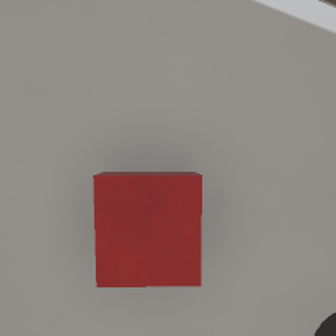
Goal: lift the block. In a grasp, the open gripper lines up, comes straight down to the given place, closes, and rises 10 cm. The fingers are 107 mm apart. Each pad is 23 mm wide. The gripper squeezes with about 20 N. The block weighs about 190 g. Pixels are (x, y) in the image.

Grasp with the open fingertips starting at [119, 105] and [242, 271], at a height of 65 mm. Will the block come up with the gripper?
No
